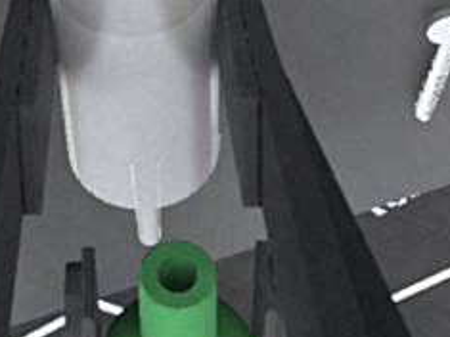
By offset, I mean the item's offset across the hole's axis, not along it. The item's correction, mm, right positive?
3.8 mm
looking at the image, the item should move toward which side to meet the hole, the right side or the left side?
the right side
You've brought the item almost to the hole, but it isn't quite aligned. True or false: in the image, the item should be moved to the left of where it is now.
False
